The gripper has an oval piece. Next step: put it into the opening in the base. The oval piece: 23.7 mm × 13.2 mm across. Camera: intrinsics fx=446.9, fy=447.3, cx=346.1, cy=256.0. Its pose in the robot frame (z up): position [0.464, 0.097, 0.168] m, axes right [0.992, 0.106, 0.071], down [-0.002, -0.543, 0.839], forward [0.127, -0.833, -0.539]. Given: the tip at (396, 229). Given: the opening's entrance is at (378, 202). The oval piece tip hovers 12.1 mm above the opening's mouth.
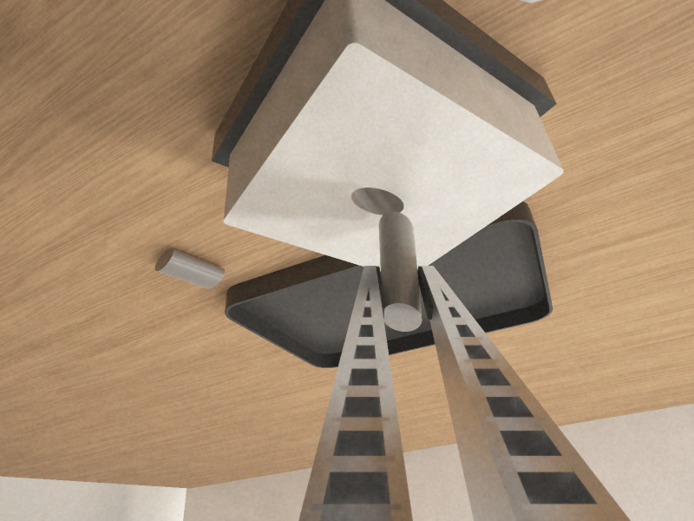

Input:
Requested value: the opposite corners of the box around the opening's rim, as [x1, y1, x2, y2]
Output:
[351, 187, 403, 215]

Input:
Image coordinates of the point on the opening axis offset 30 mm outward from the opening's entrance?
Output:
(387, 266)

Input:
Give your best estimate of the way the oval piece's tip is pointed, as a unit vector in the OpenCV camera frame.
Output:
[0.01, -0.84, 0.54]

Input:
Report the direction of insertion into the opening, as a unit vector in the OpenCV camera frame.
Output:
[-0.07, -0.84, 0.54]

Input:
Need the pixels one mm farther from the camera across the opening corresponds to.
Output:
1.6

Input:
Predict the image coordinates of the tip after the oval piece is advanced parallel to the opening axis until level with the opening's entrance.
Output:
(392, 205)

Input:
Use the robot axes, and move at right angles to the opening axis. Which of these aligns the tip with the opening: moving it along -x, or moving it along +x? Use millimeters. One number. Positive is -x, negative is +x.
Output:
+6.3

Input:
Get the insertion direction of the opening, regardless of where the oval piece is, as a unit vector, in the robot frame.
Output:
[0.00, 0.00, -1.00]

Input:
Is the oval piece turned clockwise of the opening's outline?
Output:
Yes.

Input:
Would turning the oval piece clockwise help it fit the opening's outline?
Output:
No.

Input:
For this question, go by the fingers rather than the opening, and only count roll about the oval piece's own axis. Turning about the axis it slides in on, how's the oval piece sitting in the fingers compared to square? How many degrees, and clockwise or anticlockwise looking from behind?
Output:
16.4 degrees anticlockwise

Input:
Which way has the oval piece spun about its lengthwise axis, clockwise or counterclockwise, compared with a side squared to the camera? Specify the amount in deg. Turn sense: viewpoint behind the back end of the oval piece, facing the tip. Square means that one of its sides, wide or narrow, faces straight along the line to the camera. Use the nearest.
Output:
8.9 deg counterclockwise

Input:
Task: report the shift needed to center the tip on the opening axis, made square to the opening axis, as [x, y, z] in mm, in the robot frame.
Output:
[-6.3, 2.1, 0.0]

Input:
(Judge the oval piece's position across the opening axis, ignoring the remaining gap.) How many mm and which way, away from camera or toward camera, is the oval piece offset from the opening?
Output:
3.7 mm away from the camera.

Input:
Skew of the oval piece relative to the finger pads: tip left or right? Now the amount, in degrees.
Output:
0.5 deg right

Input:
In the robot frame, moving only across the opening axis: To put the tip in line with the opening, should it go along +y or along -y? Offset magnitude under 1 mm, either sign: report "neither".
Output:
+y

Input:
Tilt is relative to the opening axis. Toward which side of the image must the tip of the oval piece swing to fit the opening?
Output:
Left

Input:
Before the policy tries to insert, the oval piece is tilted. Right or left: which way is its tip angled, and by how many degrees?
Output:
Right, 4.5 degrees

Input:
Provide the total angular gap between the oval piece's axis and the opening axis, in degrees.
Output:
4.6
